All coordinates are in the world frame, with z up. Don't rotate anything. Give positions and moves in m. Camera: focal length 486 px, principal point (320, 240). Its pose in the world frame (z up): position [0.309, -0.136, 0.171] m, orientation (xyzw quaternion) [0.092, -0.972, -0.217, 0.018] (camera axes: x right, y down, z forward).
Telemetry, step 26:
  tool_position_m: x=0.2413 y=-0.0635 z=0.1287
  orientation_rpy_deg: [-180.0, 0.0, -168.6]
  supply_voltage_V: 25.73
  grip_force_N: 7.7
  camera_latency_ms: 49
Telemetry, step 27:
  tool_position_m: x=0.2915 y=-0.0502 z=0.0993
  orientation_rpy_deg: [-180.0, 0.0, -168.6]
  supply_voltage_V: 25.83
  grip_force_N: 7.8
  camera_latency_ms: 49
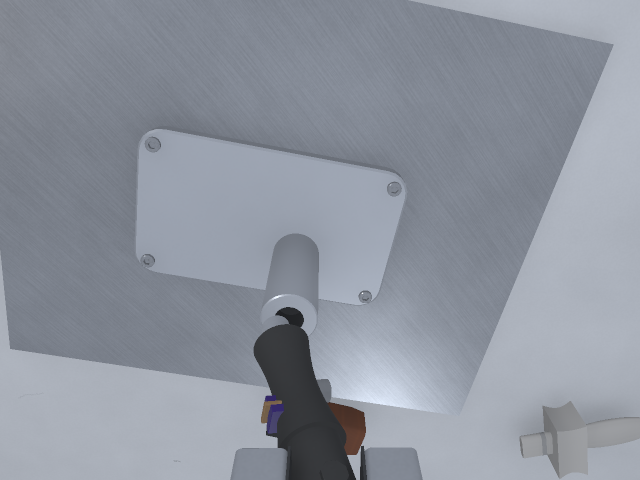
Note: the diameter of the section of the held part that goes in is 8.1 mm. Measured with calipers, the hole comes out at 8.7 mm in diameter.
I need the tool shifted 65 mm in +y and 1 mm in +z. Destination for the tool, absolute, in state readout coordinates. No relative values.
x=0.2915 y=0.0148 z=0.1003

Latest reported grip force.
7.8 N

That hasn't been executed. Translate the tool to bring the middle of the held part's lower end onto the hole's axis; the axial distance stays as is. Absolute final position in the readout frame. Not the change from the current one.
x=0.2878 y=-0.0523 z=0.0993
